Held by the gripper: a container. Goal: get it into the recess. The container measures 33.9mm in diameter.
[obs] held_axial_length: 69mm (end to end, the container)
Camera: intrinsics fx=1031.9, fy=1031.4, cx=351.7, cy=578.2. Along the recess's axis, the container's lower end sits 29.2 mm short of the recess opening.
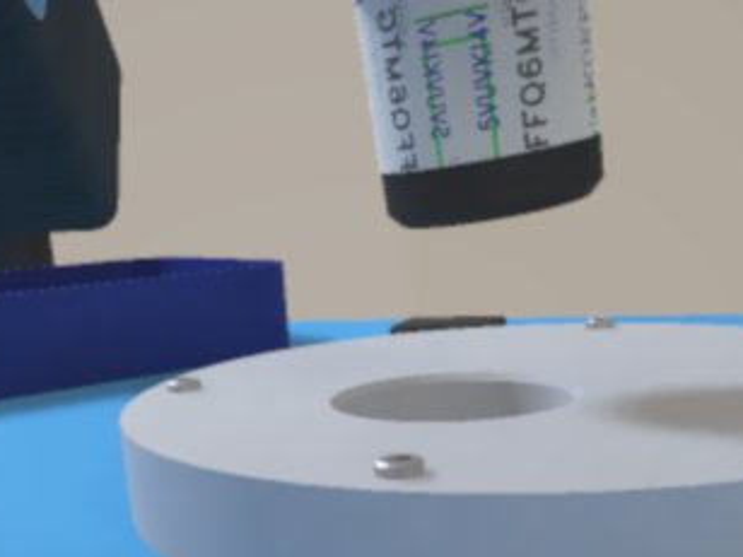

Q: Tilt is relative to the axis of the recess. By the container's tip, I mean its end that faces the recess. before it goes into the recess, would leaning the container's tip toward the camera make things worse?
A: no
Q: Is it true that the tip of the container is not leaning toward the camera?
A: Yes
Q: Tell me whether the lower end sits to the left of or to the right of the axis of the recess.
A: Right
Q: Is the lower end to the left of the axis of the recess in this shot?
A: No
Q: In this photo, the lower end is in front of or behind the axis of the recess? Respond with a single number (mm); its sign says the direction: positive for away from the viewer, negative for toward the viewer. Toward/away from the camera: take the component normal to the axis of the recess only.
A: 0.0
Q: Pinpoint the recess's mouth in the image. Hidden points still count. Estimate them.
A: (454, 394)
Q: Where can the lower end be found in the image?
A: (495, 208)
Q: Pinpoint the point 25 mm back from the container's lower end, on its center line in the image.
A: (474, 33)
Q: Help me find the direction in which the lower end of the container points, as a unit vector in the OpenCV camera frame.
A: [0.18, 0.90, 0.41]
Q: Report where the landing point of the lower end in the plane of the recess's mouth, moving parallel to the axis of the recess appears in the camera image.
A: (497, 392)
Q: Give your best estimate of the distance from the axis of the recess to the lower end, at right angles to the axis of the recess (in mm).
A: 7.1 mm
